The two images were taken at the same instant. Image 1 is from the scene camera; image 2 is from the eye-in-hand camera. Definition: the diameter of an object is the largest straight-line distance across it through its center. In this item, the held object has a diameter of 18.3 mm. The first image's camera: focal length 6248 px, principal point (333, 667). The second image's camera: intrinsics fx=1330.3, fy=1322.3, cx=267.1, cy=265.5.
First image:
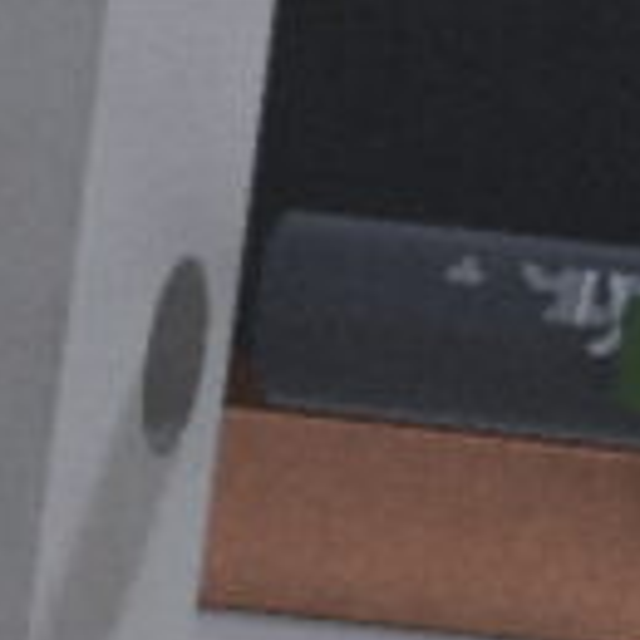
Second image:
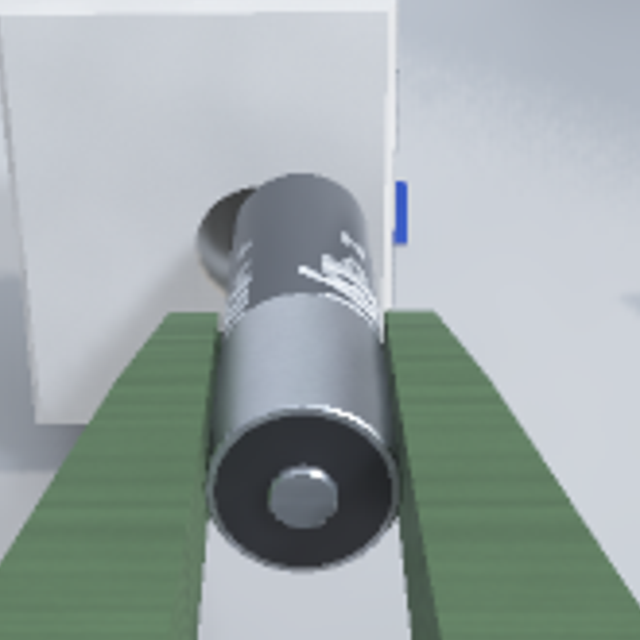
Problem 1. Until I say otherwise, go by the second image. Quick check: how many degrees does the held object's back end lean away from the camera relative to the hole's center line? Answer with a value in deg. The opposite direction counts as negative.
-3
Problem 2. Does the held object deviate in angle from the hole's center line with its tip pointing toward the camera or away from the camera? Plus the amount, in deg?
away, 3°
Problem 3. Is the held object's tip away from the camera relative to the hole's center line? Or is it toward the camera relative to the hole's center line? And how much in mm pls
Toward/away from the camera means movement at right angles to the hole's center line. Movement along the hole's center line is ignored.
toward, 5.9 mm
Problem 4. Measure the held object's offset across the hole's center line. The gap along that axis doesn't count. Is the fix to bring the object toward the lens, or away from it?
Away from the lens, 5.9 mm.
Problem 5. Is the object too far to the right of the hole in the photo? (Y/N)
Y
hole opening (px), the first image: (175, 357)
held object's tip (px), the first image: (279, 307)
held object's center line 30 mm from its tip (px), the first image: (585, 341)
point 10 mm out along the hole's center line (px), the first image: (276, 373)
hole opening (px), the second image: (262, 249)
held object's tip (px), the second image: (300, 235)
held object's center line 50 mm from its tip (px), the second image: (302, 413)
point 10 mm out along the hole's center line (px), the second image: (260, 279)
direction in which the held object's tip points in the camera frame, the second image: [0.02, -0.39, 0.92]
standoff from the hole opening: 7.9 mm
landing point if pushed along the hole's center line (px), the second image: (300, 212)
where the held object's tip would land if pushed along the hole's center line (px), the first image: (200, 294)
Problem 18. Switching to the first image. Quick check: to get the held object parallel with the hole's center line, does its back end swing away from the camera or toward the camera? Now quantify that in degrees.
0°
